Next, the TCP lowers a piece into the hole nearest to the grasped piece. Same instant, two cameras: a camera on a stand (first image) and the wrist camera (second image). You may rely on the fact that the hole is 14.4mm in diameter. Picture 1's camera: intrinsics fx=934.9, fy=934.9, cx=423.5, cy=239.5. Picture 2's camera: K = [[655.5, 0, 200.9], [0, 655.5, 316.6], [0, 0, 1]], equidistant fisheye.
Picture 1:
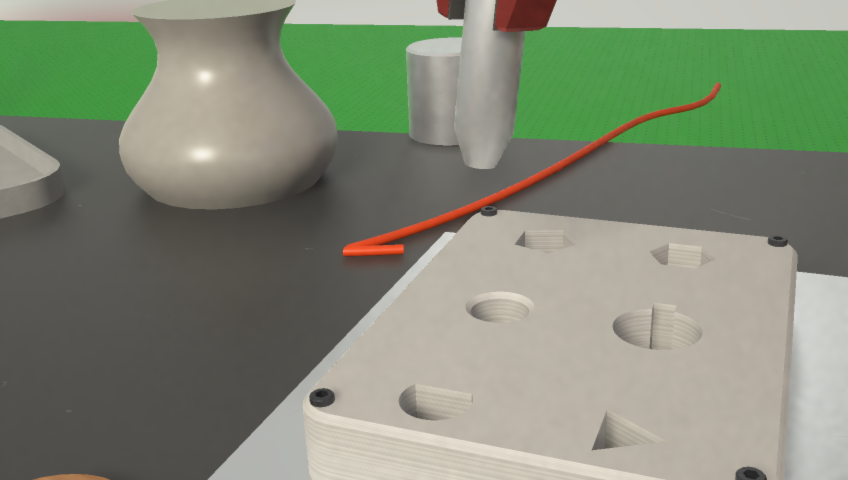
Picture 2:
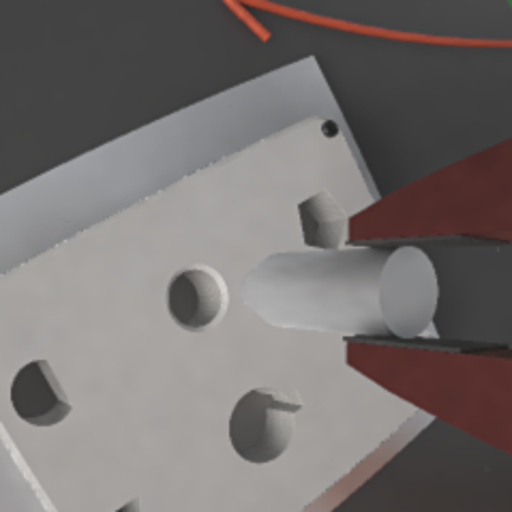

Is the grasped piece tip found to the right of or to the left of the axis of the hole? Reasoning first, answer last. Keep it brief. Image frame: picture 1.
Leading end at [480, 164], hole at [499, 306]
Gap along the axis ≈ 37.7 mm
Pushed straight in, it lands at [482, 313]
Its miss has a component of 17.8 px to the left
Scale that way ≈ 4.12 px/mm
Offset = 17.8 / 4.12 = 4.3 mm
So: left

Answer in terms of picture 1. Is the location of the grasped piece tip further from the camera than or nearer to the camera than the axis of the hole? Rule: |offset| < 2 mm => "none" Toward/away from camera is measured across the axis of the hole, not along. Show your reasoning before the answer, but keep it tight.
Picture 1: leading end at [480, 164], hole at [499, 306]
Picture 2: leading end at [255, 289], hole at [197, 298]
Let g be the gap along the axis, d the offset away from picture 1's camera, and s the offset to the right in picture 1
s ≈ -4.3 mm
In picture 1 it looks 32.1 mm out along the axis: 0.89 g + 0.45 d = 32.1
In picture 2 it looks -0.7 mm across the axis (down is positive): -0.67 d + 0.74 s = -0.7
Solving: g = 37.9 mm, d = -3.7 mm
So: nearer

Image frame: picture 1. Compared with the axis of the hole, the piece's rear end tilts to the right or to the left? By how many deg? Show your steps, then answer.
Leading end at [480, 164]
20 mm back along its center line: [489, 76]
If it were straight, that would be at [479, 76]
The difference has a component of 10.2 px to the right
At about 4.59 px/mm, that's 10.2 / 4.59 = 2.2 mm
Its rear end leans asin(2.2 / 20) = 6° that way, so its leading end points to the left
So: 6° right
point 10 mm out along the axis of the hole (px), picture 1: [499, 269]
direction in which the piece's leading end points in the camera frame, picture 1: [-0.08, 0.93, 0.36]
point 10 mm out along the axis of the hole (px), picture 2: [216, 296]
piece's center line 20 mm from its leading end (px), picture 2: [326, 290]
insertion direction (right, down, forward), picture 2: [-0.43, 0.01, 0.90]
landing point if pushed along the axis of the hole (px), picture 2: [176, 296]
